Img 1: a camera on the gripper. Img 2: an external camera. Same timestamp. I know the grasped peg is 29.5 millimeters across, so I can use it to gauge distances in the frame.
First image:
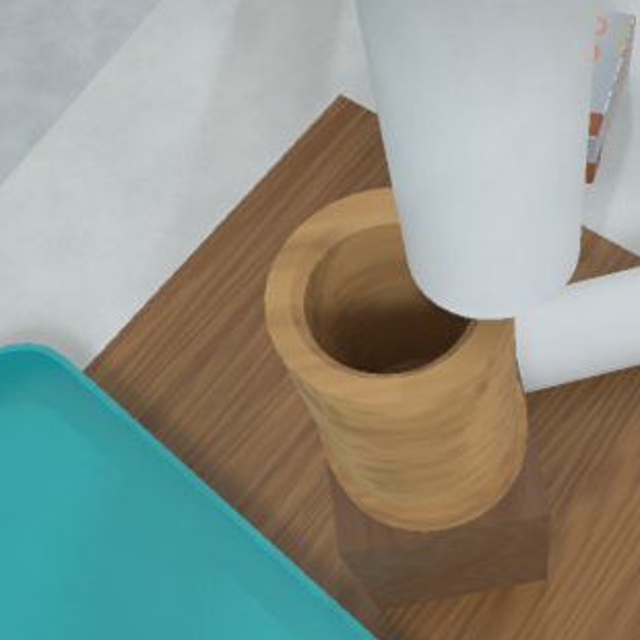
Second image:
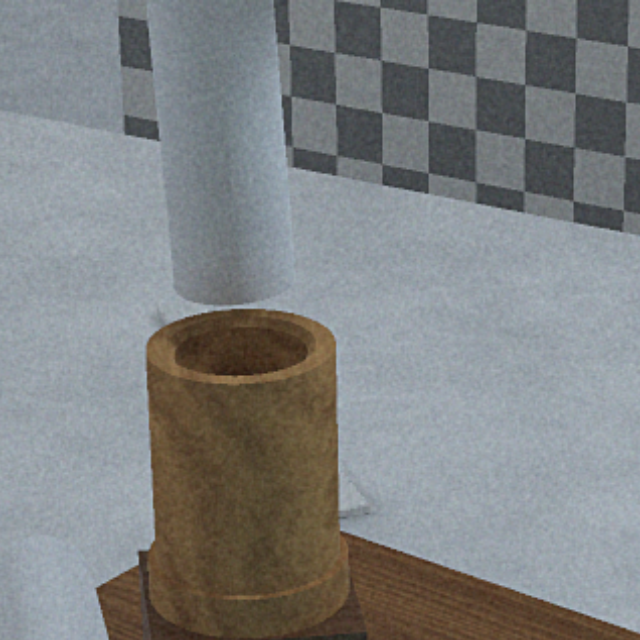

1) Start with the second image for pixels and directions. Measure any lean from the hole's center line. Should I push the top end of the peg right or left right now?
Right
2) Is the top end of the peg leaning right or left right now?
Left
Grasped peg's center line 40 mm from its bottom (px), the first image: (480, 48)
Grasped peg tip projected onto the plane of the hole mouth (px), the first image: (494, 274)
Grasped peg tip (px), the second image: (235, 282)
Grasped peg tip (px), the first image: (492, 246)
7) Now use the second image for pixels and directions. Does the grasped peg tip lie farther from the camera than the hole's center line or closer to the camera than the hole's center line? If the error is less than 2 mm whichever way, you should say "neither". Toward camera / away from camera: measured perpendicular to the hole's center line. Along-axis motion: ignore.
Farther
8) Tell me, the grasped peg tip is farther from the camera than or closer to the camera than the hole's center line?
Farther
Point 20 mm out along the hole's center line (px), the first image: (368, 220)
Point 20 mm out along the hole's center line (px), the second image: (237, 266)
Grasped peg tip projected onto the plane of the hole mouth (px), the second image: (236, 313)
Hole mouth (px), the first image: (387, 290)
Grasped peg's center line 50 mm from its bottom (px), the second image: (217, 83)
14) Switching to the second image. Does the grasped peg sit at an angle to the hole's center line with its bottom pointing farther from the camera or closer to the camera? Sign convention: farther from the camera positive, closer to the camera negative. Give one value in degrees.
-0.3
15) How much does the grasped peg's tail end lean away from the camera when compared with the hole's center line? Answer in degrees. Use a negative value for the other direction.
0.3
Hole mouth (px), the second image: (240, 345)
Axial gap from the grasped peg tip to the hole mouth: 8.3 mm
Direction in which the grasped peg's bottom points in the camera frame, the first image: [0.07, 0.39, 0.92]
